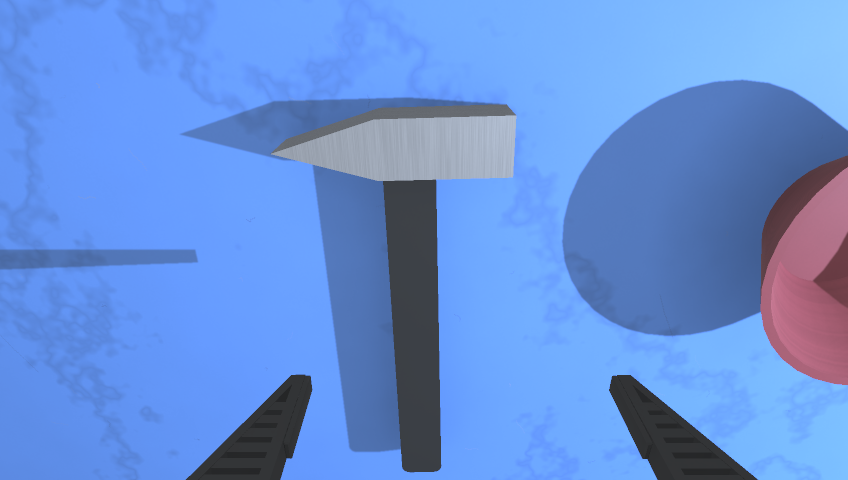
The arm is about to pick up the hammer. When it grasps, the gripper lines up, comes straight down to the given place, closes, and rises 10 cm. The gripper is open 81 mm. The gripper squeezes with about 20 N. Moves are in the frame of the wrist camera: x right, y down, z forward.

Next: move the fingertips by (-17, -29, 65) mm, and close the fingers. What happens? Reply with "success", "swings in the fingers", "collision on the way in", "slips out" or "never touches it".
success

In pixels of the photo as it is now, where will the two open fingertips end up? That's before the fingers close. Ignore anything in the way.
(306, 264) and (505, 264)

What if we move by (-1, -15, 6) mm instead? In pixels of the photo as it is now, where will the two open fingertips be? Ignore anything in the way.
(313, 322) and (598, 323)

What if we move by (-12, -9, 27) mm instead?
(295, 331) and (541, 331)

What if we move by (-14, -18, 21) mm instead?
(283, 306) and (540, 307)

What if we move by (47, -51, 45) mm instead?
(468, 206) and (690, 206)
